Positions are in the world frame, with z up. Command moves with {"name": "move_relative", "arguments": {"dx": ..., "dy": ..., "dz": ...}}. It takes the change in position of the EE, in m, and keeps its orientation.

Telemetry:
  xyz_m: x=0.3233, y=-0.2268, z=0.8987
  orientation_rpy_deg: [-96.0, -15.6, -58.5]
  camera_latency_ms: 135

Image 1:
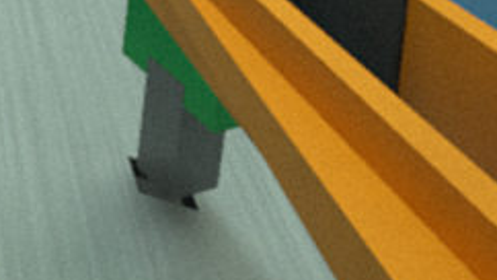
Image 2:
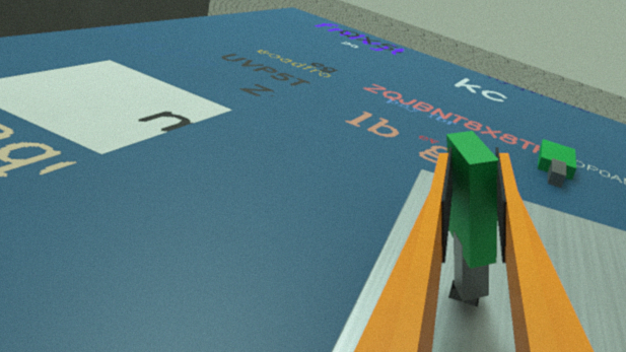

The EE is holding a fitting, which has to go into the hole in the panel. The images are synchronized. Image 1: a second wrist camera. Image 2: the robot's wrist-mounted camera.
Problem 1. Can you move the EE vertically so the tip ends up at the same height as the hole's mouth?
{"name": "move_relative", "arguments": {"dx": 0.0000, "dy": 0.0000, "dz": -0.0013}}
